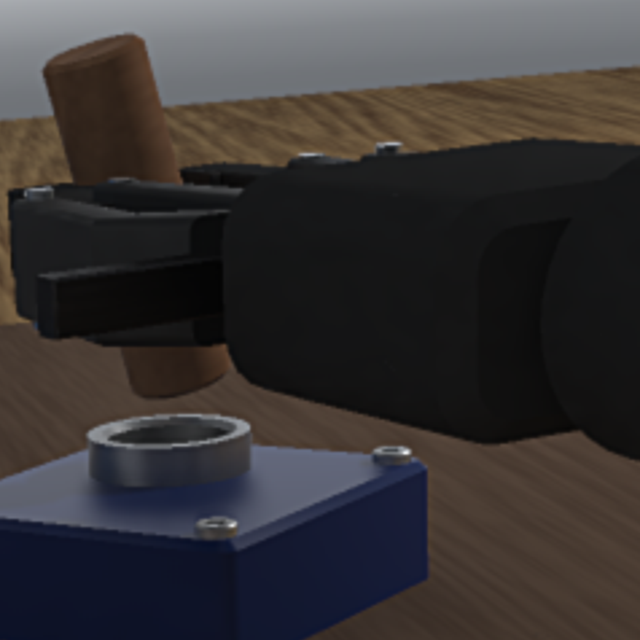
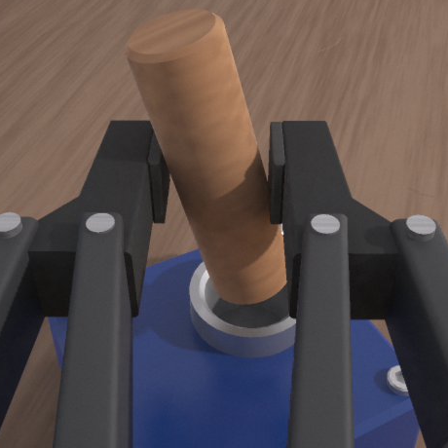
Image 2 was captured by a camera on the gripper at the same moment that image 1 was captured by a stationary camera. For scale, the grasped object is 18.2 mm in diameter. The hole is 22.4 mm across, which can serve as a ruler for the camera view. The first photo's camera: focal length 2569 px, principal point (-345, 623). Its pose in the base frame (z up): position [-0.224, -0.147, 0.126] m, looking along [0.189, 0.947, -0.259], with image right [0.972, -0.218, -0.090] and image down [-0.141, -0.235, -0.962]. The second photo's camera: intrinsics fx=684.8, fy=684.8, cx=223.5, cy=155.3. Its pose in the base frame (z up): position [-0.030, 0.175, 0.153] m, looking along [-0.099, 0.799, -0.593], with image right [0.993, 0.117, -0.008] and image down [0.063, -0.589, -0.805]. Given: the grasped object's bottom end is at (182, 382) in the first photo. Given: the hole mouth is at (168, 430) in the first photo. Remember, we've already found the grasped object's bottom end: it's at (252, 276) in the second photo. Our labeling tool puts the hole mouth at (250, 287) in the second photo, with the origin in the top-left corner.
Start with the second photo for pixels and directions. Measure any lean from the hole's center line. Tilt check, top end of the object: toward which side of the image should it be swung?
Right

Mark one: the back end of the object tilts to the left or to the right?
left

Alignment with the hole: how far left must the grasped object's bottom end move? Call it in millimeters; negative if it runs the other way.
0.3

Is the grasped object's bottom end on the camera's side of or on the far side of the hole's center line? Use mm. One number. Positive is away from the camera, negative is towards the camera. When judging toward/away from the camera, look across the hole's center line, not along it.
-5.6

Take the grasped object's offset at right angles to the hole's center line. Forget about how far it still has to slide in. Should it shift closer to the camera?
No
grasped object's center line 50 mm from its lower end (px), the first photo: (110, 118)
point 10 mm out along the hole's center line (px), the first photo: (166, 377)
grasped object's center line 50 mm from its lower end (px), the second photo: (191, 90)
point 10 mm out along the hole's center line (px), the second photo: (251, 258)
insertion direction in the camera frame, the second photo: [0.01, 0.81, 0.59]
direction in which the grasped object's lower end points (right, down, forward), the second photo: [0.25, 0.79, 0.56]
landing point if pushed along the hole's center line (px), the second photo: (251, 305)
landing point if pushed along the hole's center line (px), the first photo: (184, 435)

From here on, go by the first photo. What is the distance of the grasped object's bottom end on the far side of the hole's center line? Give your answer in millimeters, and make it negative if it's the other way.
-4.8

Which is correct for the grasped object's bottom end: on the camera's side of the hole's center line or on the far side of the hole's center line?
camera's side
